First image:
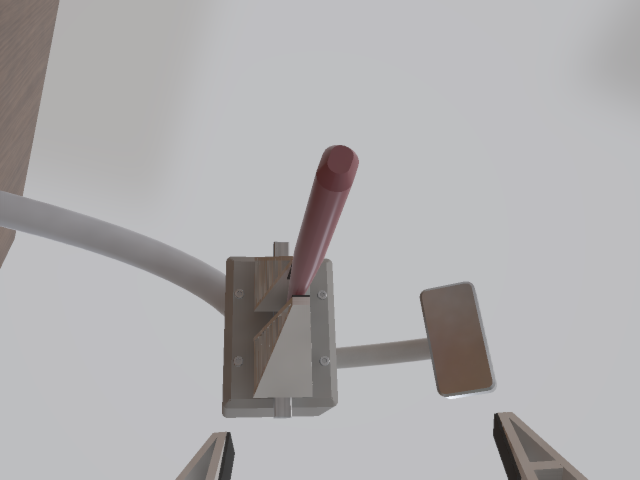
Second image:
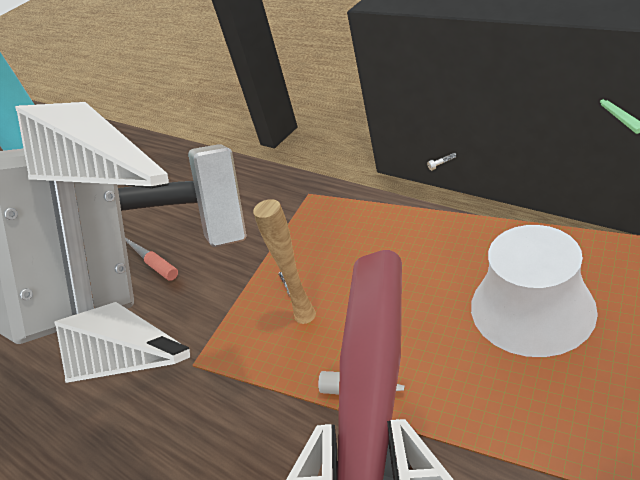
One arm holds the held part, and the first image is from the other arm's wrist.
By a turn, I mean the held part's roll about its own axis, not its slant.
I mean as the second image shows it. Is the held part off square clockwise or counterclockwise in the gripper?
Counterclockwise
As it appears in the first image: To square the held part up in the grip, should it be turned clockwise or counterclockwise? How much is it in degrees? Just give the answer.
19 degrees counterclockwise
